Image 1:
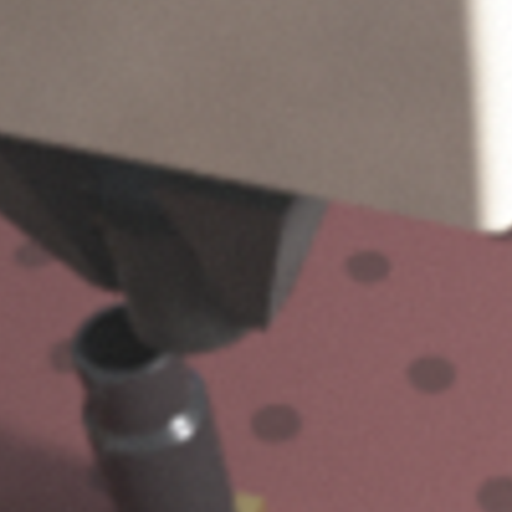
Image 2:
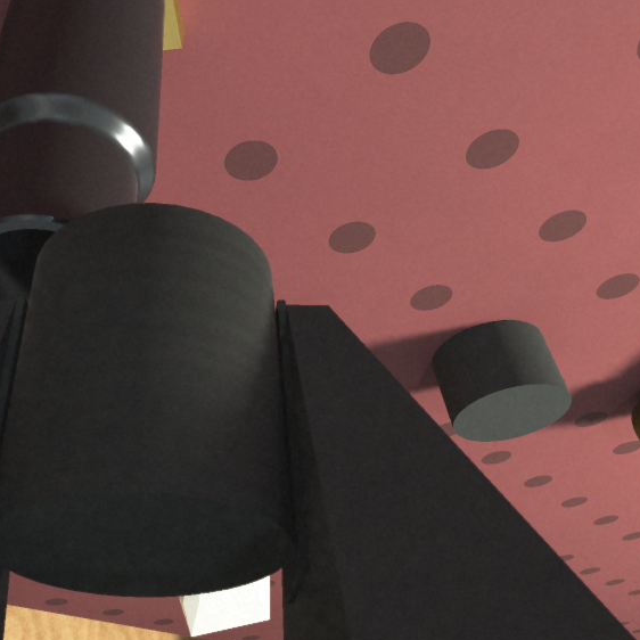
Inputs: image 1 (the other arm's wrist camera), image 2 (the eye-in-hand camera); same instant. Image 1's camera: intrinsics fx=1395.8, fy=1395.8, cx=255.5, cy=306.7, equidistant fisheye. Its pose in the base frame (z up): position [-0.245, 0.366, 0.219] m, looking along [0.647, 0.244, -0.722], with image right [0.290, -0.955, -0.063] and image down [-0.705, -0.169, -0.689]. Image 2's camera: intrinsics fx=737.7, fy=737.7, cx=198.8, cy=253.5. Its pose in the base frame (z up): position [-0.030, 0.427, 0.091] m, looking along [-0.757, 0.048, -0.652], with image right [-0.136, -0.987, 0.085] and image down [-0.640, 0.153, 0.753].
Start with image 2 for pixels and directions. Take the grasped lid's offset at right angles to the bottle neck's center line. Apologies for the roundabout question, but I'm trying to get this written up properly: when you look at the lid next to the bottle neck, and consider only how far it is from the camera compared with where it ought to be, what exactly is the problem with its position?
It's too close to the camera

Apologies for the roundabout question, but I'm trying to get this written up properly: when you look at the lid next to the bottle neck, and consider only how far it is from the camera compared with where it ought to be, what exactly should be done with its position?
Move it farther from the camera

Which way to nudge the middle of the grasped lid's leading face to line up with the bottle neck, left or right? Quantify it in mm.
Left, 12.0 mm

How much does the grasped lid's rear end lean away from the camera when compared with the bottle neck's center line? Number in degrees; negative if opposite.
0.0

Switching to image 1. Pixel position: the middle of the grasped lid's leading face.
(198, 305)

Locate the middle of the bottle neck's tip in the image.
(123, 337)

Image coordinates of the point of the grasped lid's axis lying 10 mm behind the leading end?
(188, 264)

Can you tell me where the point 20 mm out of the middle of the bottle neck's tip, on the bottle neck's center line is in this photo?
(99, 257)

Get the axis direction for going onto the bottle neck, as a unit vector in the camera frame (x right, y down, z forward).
[0.15, 0.70, 0.70]

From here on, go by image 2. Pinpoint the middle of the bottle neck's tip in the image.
(43, 276)

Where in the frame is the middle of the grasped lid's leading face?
(154, 282)

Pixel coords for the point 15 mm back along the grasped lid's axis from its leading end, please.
(147, 413)

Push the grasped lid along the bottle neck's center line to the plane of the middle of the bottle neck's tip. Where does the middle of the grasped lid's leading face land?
(156, 239)

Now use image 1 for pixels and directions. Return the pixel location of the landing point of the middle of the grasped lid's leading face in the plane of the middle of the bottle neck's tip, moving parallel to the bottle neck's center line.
(204, 328)

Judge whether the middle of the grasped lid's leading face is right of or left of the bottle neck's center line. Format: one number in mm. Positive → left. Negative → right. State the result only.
-14.5

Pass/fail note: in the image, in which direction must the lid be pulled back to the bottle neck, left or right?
Left
